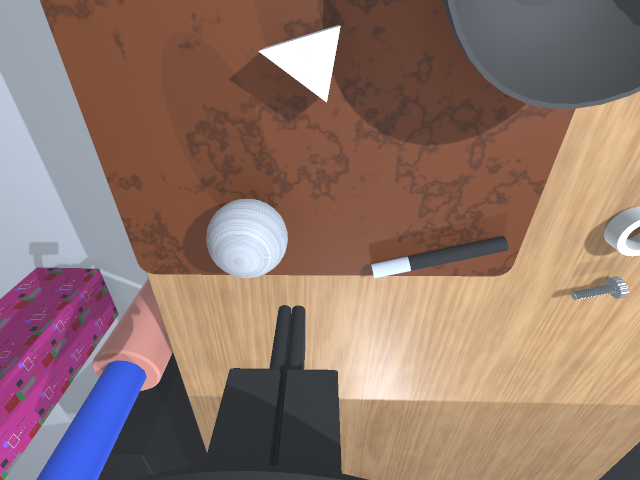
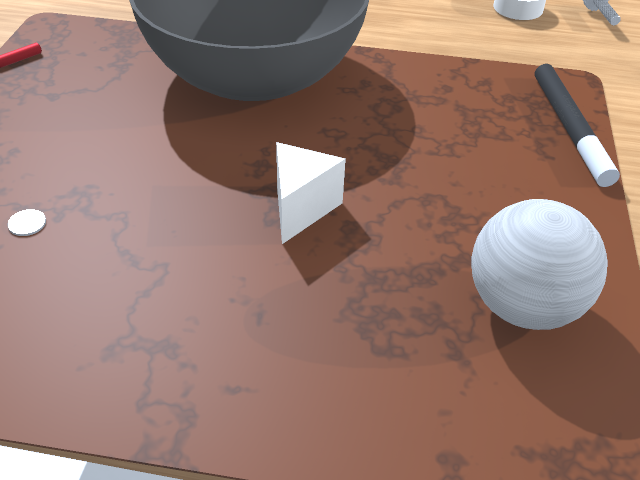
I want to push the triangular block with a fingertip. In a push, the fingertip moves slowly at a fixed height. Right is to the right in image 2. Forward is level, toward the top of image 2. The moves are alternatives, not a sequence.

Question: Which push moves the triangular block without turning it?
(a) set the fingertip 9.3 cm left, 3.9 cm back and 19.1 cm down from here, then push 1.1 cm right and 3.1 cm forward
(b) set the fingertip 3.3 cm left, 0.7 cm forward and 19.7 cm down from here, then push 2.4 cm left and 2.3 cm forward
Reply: (a)
